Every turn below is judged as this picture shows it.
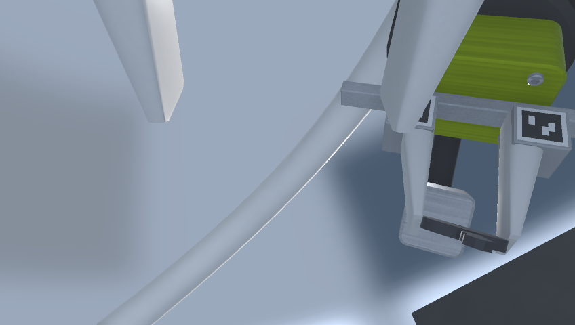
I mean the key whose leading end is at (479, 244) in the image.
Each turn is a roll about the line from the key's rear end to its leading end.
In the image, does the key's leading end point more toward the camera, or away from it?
toward
